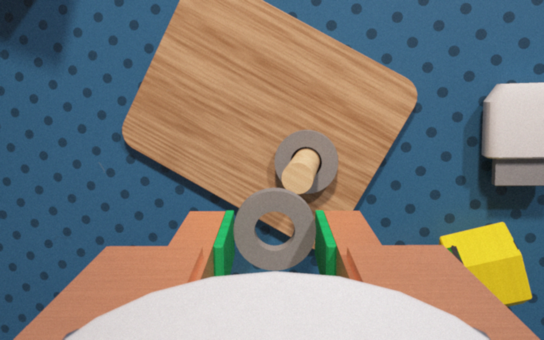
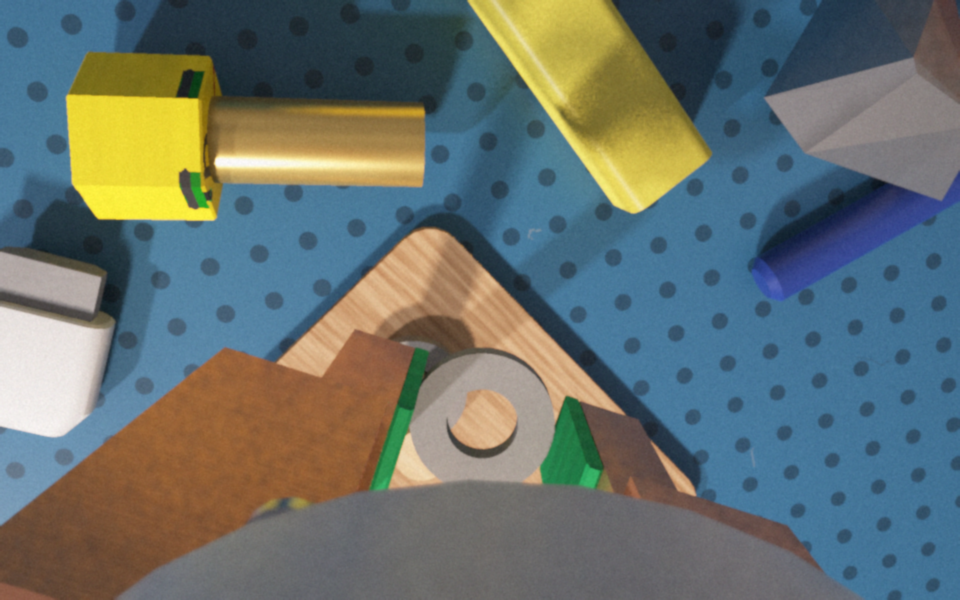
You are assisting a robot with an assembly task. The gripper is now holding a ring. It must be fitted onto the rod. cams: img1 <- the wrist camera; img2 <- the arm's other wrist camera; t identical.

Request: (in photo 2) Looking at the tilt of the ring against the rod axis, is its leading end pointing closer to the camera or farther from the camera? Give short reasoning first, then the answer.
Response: Leading end at [482, 415]
10 mm back along its center line: [482, 434]
If it were straight, that would be at [490, 437]
The difference has a component of 4.9 px closer to the camera
At about 5.89 px/mm, that's 4.9 / 5.89 = 0.8 mm
Its rear end leans asin(0.8 / 10) = 5° that way, so its leading end points farther from the camera
=> Farther

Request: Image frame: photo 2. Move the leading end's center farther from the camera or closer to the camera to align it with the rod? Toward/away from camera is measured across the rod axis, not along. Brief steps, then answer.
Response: Leading end at [482, 415], rod at [422, 455]
Gap along the axis ≈ 9.1 mm
Pushed straight on, it lands at [475, 397]
Its miss has a component of 41.8 px closer to the camera
Scale that way ≈ 5.22 px/mm
Offset = 41.8 / 5.22 = 8.0 mm
=> Farther

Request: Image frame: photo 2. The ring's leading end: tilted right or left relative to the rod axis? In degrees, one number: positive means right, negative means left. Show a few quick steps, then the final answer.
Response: Leading end at [482, 415]
10 mm back along its center line: [482, 434]
If it were straight, that would be at [490, 437]
The difference has a component of 7.2 px left
At about 6.33 px/mm, that's 7.2 / 6.33 = 1.1 mm
Its rear end leans asin(1.1 / 10) = 6° that way, so its leading end points right
=> 6

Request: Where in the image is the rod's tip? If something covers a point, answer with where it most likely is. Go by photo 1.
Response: [297, 178]

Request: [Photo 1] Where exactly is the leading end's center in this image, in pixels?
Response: [274, 226]

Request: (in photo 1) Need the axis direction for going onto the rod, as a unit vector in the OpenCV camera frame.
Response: [0.14, -0.16, 0.98]

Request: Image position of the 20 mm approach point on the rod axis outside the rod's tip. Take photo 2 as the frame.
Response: [430, 504]

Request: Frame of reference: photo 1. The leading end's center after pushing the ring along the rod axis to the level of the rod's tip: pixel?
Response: [278, 218]
